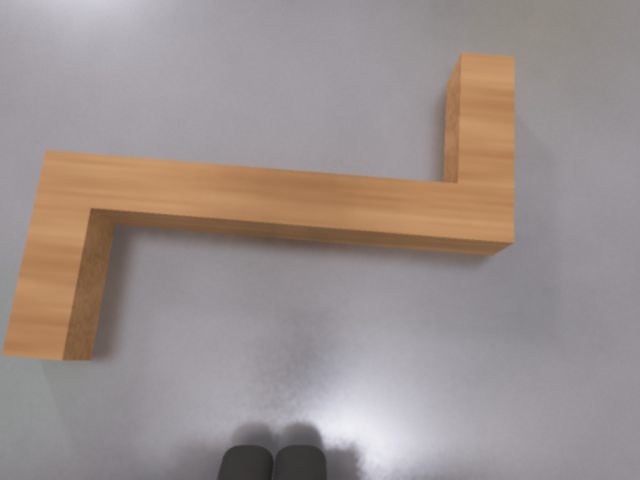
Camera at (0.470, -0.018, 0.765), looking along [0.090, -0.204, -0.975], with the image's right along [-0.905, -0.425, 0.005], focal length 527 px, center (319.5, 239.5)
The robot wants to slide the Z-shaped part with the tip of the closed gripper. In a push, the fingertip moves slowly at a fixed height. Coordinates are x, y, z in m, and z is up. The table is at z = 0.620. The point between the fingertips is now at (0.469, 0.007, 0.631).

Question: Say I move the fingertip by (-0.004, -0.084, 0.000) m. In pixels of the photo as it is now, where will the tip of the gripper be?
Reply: (424, 162)

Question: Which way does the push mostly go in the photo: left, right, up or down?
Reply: up

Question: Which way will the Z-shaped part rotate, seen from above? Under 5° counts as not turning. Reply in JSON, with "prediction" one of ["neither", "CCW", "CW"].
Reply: {"prediction": "CCW"}
